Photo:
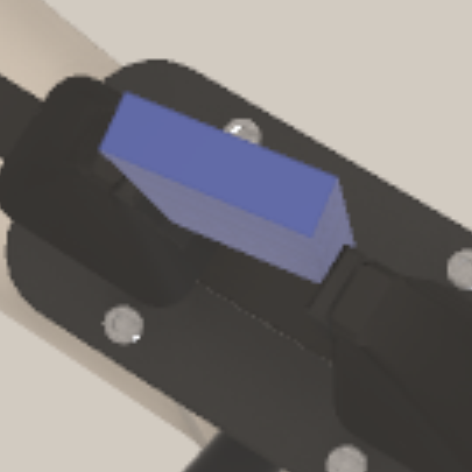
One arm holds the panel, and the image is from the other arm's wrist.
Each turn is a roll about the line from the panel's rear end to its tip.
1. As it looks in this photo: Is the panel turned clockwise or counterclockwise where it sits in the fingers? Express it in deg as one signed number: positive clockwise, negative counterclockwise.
-8
